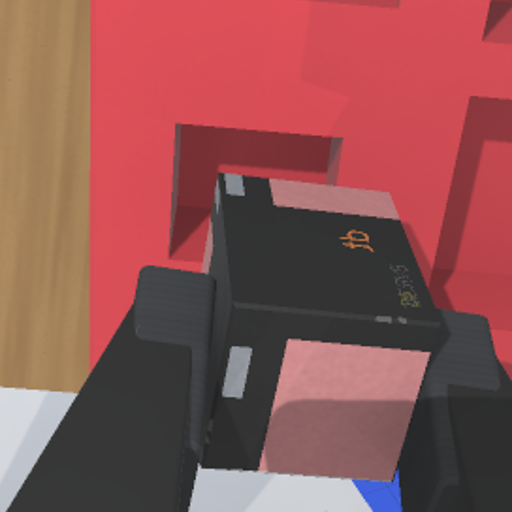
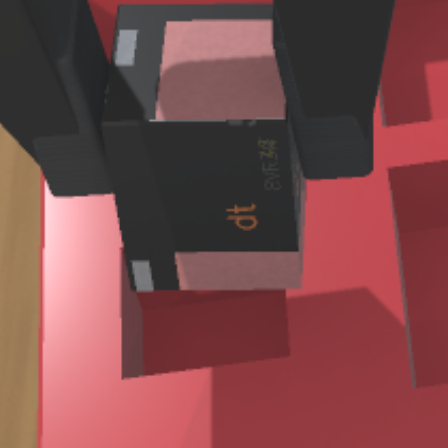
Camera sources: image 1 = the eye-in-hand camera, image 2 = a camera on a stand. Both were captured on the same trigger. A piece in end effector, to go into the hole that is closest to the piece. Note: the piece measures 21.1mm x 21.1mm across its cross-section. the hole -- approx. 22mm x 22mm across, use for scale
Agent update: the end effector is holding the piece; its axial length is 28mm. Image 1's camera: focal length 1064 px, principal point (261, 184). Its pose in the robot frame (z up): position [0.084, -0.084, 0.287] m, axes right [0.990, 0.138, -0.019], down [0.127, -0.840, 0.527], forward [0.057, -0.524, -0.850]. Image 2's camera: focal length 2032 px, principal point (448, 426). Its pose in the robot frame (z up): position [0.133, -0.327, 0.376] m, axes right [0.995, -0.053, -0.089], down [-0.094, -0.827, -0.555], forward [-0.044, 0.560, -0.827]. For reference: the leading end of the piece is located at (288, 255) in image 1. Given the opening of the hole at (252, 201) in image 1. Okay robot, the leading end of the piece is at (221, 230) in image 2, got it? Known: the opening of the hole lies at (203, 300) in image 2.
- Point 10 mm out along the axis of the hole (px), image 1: (250, 243)
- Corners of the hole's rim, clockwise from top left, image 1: (175, 123), (343, 137), (323, 272), (168, 259)
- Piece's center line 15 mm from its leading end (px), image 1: (302, 324)
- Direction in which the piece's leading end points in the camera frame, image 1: [-0.08, -0.46, 0.88]
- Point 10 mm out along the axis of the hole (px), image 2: (188, 253)
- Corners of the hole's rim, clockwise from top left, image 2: (119, 248), (280, 225), (290, 356), (122, 379)
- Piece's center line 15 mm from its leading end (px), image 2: (210, 143)
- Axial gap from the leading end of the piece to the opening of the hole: 12.8 mm
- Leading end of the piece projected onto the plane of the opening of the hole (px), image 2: (239, 292)
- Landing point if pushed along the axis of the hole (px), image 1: (288, 200)

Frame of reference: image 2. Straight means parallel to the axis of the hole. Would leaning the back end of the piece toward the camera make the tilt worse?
No

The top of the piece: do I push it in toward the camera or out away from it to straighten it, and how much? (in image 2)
In toward the camera, 3 degrees

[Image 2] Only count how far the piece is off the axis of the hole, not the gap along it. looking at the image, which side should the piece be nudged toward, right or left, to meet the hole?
left

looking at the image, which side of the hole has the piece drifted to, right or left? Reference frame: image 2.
right

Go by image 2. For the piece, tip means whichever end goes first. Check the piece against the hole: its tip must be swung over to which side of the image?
Right

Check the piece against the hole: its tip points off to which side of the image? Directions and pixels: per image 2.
Left

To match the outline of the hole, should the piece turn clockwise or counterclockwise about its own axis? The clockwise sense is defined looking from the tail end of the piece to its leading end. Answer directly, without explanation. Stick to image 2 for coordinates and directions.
Counterclockwise

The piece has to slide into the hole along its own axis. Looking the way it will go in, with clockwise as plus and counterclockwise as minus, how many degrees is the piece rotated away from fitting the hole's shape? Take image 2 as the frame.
+5°

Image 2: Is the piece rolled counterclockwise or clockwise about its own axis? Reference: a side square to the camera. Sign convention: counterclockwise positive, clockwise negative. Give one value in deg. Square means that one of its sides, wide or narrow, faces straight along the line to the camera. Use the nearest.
-8

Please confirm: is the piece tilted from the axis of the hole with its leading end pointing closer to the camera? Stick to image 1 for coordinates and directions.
No

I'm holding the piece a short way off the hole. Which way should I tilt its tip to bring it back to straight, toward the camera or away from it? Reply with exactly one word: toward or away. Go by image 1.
toward
